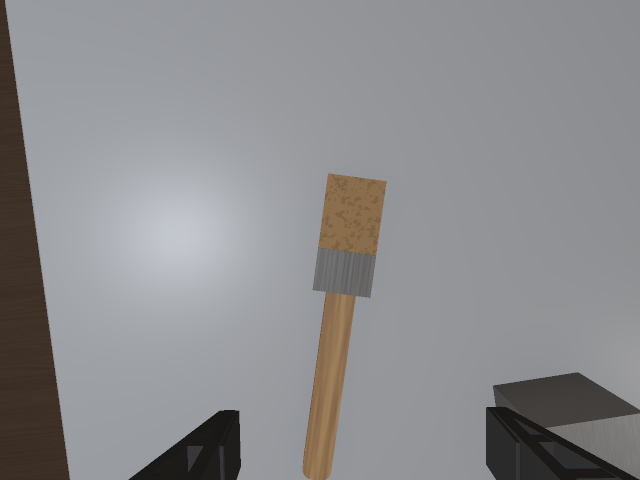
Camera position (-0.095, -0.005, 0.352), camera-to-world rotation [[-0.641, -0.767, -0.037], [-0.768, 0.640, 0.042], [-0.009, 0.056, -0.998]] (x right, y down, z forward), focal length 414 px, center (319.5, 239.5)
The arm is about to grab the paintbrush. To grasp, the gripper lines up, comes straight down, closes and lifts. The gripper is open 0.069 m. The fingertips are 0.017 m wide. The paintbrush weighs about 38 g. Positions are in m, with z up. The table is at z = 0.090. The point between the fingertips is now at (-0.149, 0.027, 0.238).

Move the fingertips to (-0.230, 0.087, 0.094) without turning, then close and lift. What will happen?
It's held firmly, and lifts cleanly.

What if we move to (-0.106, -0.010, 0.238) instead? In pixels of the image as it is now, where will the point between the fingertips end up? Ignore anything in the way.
(366, 235)
